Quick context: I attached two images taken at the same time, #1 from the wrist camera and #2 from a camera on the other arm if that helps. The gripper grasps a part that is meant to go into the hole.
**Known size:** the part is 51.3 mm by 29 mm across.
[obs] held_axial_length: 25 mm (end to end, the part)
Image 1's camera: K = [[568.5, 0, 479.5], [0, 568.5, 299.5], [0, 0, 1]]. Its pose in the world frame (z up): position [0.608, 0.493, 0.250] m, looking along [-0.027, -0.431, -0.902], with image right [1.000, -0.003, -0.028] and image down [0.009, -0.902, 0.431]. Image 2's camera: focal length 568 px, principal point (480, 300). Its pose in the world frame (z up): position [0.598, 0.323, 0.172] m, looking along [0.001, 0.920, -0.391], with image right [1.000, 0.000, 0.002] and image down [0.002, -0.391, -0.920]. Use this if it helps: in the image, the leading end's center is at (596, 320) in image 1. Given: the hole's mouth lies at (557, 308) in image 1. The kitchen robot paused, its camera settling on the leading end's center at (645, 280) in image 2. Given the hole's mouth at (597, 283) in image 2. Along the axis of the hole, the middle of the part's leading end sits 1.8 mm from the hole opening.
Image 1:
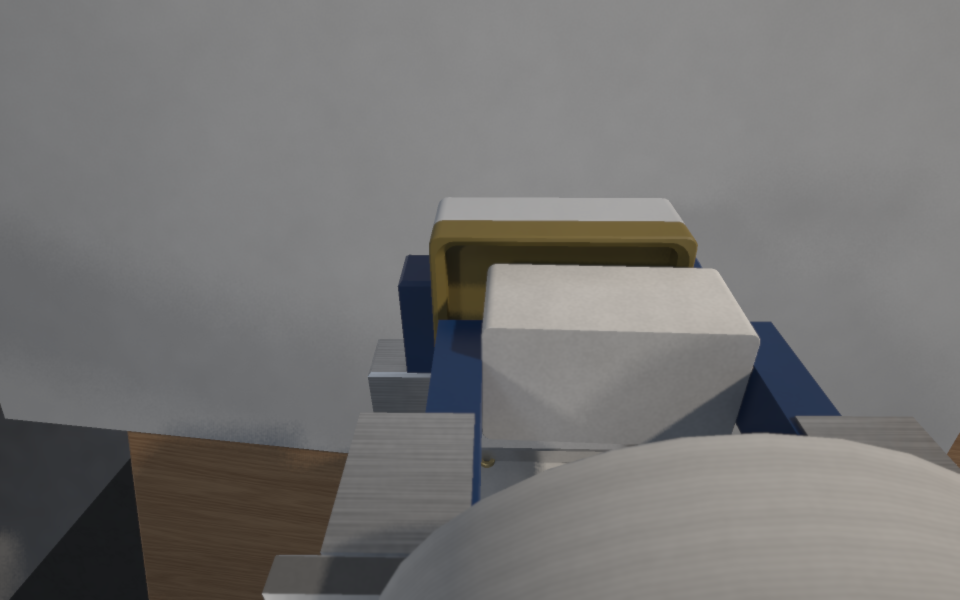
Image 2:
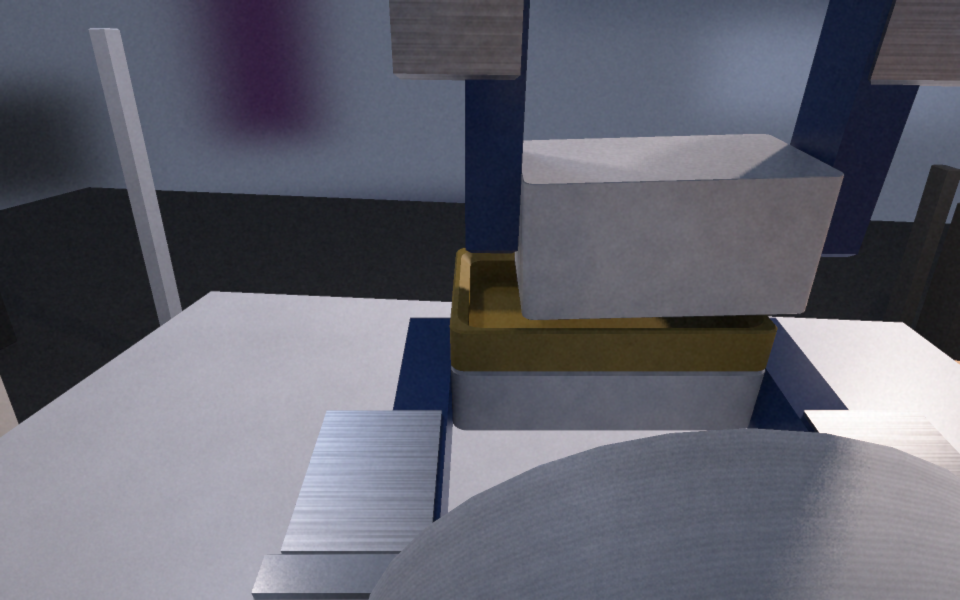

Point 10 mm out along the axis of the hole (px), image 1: (561, 332)
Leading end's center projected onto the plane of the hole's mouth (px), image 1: (595, 316)
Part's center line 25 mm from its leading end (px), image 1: (611, 390)

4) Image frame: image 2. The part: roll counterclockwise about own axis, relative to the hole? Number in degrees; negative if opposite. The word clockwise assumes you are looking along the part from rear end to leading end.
0
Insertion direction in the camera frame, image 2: [0.00, 0.87, 0.49]
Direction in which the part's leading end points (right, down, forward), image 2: [0.03, 0.87, 0.49]
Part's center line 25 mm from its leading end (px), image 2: (660, 157)

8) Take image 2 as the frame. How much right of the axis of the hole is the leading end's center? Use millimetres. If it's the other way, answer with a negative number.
9.3

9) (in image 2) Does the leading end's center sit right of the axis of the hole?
Yes

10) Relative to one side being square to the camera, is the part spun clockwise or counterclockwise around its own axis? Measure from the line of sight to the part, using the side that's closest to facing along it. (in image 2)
Counterclockwise

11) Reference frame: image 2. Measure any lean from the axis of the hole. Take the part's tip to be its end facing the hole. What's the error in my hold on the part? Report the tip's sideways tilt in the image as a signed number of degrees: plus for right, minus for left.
2°

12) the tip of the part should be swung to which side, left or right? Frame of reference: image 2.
left
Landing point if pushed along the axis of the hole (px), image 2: (643, 288)
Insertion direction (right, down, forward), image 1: [0.03, -0.52, 0.85]
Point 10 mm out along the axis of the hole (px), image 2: (602, 238)
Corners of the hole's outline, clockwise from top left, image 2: (470, 252), (700, 252), (757, 322), (467, 322)
